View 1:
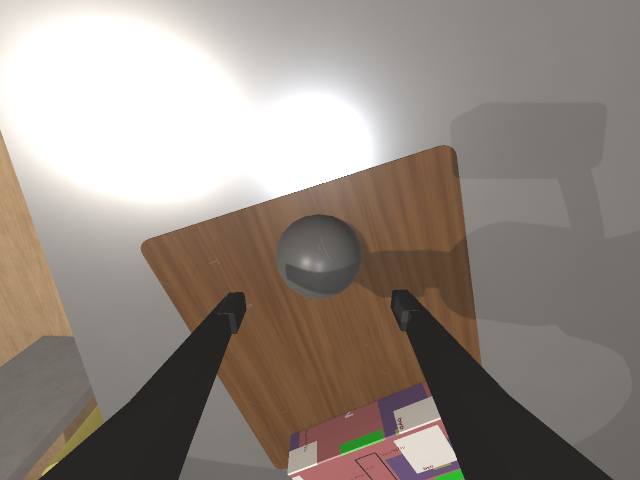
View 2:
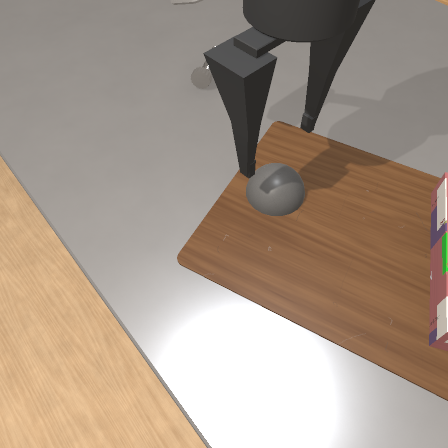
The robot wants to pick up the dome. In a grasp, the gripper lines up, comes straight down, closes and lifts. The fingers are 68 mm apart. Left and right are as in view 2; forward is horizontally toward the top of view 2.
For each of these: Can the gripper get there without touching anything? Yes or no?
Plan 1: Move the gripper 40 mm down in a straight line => Yes
